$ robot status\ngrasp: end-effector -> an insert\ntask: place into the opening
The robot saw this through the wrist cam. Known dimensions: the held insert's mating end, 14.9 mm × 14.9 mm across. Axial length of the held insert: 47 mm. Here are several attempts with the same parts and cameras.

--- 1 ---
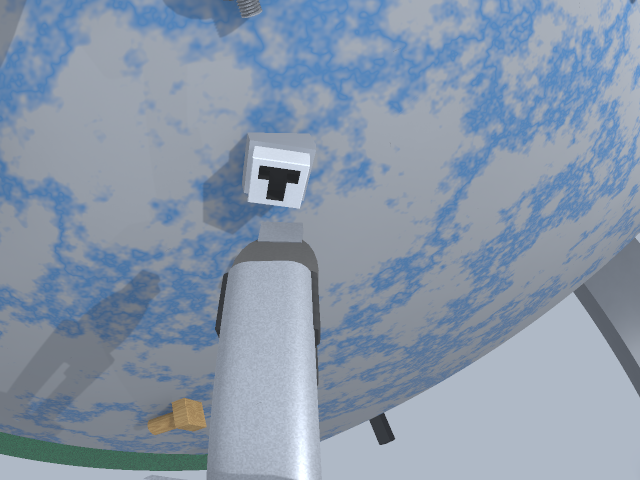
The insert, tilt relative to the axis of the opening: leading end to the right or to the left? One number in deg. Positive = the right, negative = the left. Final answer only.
4

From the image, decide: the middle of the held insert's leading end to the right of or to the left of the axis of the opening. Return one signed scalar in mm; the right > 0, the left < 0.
3.6

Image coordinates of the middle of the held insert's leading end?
(283, 236)

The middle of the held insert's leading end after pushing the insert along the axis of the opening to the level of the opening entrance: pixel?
(285, 192)

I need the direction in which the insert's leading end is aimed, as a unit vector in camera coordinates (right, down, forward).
[0.02, -0.71, 0.71]

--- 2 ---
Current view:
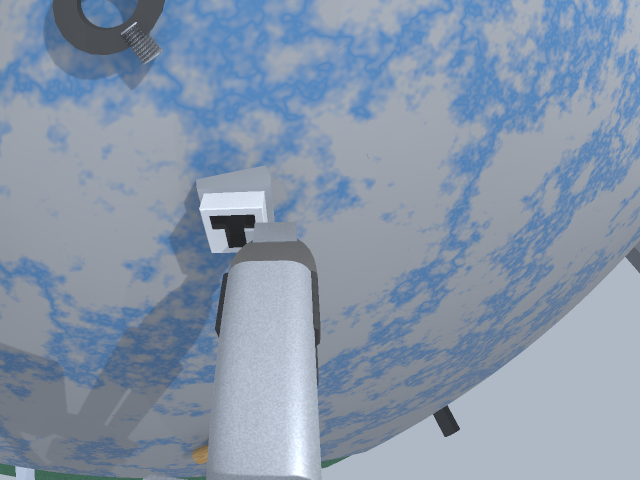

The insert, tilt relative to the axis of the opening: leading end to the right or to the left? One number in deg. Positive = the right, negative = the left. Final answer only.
0

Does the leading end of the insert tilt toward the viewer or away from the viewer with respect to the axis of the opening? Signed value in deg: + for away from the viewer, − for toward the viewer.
0

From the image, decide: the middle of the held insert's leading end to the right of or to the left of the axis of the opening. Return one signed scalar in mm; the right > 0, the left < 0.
15.9

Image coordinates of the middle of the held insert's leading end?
(277, 236)

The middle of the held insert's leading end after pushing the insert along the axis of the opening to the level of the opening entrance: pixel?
(277, 231)

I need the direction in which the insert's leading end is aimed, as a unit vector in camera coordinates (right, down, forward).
[-0.05, -0.71, 0.70]

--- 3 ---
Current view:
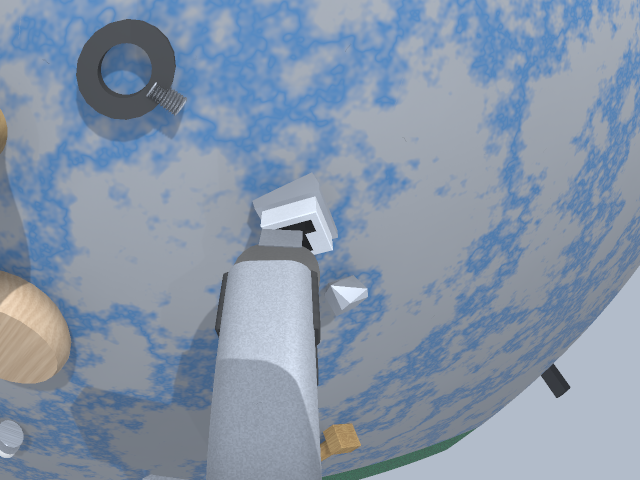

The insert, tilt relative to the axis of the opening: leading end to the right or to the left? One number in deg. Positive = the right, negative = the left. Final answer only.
3

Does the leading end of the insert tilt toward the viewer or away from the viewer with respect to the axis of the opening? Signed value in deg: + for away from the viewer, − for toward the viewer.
8

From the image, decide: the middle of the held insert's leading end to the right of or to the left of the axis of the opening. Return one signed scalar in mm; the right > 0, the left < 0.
-6.2

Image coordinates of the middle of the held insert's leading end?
(282, 244)

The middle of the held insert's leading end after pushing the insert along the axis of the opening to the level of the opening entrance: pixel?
(283, 226)

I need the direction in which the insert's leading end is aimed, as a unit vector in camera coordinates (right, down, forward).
[0.00, -0.61, 0.79]

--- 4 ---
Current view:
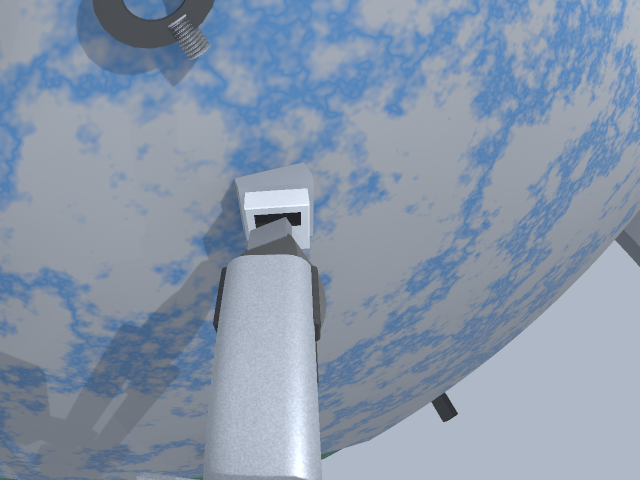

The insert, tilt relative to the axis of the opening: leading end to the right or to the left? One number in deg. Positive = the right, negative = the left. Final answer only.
4

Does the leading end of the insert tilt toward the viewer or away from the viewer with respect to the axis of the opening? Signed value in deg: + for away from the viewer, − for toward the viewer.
1

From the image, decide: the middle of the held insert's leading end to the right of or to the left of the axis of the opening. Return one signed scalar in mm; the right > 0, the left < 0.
-0.6

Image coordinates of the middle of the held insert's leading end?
(277, 236)

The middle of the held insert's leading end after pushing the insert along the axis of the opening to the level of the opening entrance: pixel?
(277, 230)

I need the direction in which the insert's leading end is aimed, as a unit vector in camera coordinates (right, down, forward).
[-0.05, -0.71, 0.70]

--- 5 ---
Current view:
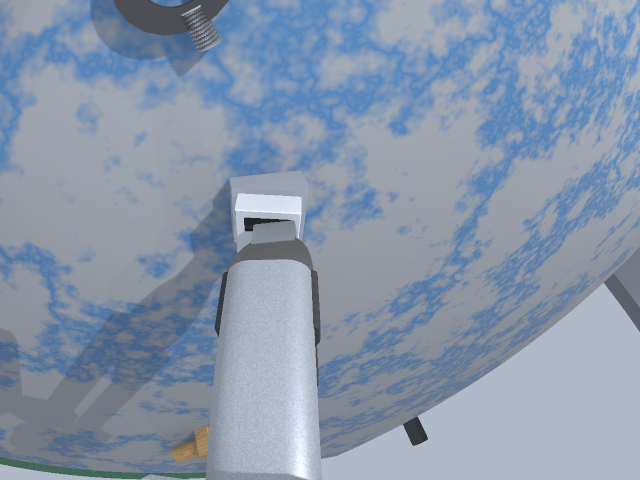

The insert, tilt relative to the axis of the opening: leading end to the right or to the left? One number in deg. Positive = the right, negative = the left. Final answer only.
0

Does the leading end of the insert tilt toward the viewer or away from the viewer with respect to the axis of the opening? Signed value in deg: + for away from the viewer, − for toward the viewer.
0

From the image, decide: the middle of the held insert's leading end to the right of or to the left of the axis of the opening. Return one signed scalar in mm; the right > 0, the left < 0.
3.8

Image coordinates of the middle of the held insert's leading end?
(277, 236)

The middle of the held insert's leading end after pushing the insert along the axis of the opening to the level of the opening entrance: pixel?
(277, 236)

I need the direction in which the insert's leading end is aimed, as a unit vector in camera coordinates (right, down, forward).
[-0.05, -0.71, 0.70]

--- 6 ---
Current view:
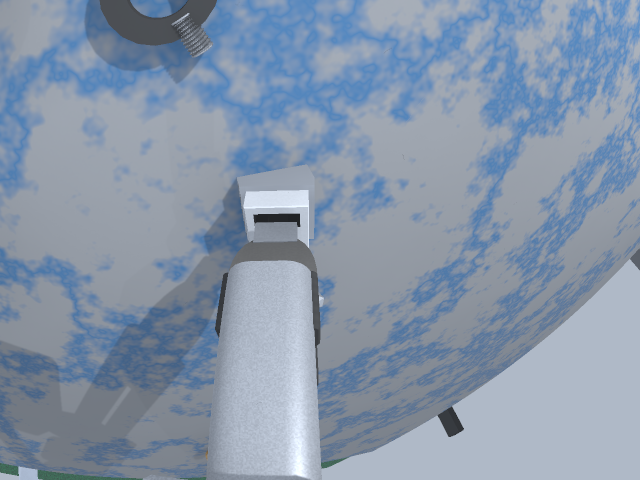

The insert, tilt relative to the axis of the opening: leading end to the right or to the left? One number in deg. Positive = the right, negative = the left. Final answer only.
0

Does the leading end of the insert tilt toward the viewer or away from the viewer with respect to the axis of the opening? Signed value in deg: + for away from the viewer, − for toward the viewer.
0

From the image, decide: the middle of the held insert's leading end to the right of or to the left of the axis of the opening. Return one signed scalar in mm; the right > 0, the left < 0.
0.0

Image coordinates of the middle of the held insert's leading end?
(277, 236)

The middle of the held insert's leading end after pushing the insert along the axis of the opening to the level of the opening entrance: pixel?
(277, 230)

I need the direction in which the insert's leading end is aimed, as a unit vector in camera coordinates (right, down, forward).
[-0.05, -0.71, 0.70]

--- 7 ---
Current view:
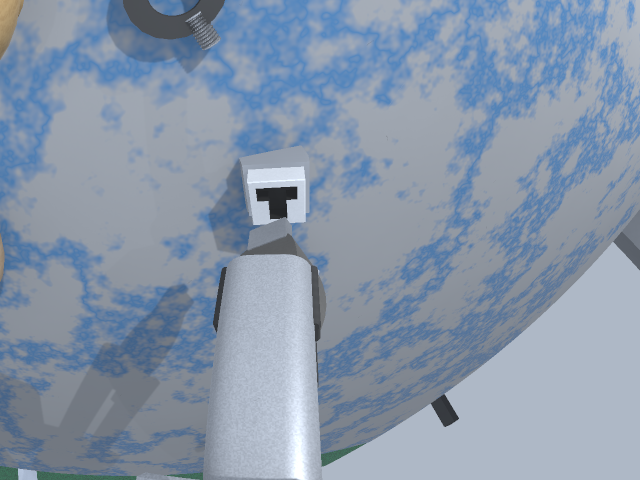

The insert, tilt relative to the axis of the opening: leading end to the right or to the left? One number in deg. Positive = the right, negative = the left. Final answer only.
3

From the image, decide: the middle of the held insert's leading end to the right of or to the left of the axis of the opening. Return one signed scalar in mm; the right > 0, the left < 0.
-0.3

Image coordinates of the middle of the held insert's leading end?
(277, 236)

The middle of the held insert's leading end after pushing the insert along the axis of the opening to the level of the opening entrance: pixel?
(276, 199)

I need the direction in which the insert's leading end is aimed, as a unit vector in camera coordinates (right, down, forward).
[-0.05, -0.71, 0.71]

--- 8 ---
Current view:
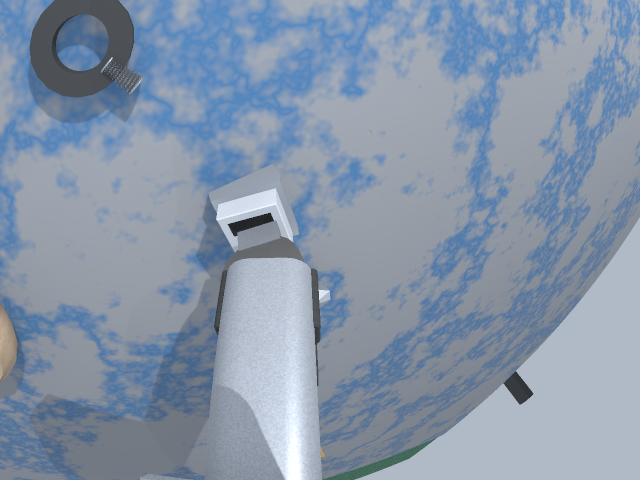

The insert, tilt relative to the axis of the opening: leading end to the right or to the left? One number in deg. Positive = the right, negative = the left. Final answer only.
-5

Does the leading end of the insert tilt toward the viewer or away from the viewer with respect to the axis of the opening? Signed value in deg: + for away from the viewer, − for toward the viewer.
2

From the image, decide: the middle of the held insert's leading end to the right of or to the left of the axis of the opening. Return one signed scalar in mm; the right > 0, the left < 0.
2.4

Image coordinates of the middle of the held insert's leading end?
(262, 239)

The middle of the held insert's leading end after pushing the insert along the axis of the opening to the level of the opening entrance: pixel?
(262, 232)

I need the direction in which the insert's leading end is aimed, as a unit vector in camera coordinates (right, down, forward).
[-0.22, -0.66, 0.72]
